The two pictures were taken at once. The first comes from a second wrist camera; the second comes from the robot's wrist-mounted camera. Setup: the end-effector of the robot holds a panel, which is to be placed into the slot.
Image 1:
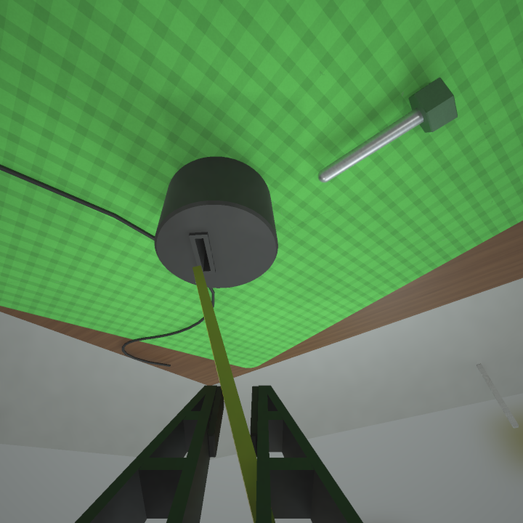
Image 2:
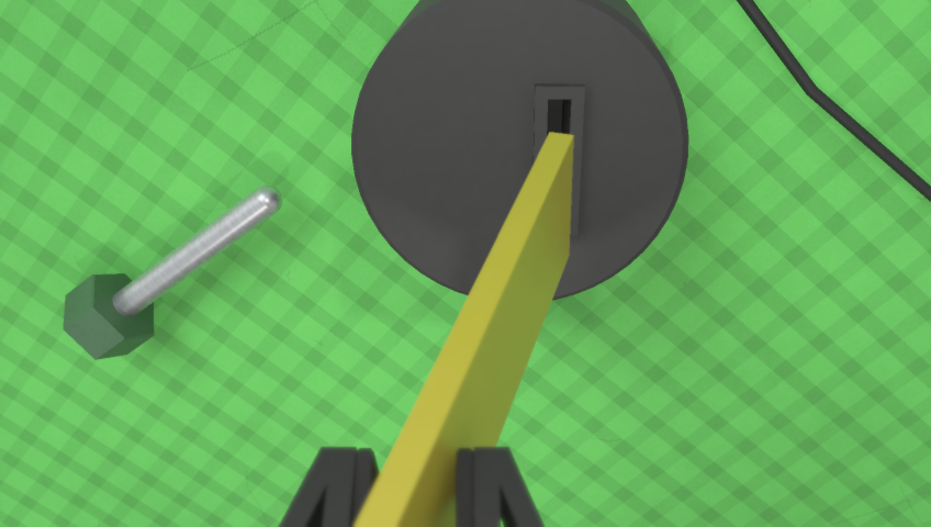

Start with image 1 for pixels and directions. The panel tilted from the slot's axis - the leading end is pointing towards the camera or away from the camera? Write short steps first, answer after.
If it were straight, the panel would be seen about 53° from end-on
It's seen about 37° from end-on
Its tail end leans 53 - 37 = 16° towards the camera, so its leading end points away from the camera
Answer: Away
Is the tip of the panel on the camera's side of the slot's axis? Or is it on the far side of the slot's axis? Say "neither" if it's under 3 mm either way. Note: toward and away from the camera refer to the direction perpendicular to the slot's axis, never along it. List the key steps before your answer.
Image 1: leading end at (201, 286), slot at (203, 255)
Image 2: leading end at (560, 196), slot at (557, 164)
Let g be the gap along the axis, d the offset away from image 1's camera, and s the offset to the right in image 1
s ≈ 0.4 mm
In image 1 it looks 15.7 mm out along the axis: 0.73 g + 0.69 d = 15.7
In image 2 it looks 5.7 mm out along the axis: 0.34 g - 0.89 d - 0.31 s = 5.7
Solving: g = 20.3 mm, d = 1.2 mm
Answer: neither
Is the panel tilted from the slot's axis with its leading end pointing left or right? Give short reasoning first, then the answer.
Leading end at (201, 286)
50 mm back along its center line: (222, 367)
If it were straight, that would be at (191, 389)
The difference has a component of 27.2 px right
At about 2.69 px/mm, that's 27.2 / 2.69 = 10.1 mm
Its tail end leans asin(10.1 / 50) = 12° that way, so its leading end points left
Answer: Left
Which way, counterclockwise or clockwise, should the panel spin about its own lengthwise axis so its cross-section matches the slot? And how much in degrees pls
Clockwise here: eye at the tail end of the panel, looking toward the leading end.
Counterclockwise, 1°
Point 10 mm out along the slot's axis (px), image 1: (202, 269)
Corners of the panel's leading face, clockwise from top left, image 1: (192, 266), (200, 265), (209, 304), (201, 306)
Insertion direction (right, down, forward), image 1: [-0.07, -0.74, 0.67]
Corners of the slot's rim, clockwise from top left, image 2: (547, 99), (571, 99), (566, 224), (544, 224)
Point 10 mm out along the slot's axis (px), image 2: (558, 182)
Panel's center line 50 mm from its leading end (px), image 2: (468, 407)
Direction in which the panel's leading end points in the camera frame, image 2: [0.32, -0.62, 0.71]
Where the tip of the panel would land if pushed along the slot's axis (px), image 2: (557, 157)
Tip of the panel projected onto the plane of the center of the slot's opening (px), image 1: (203, 257)
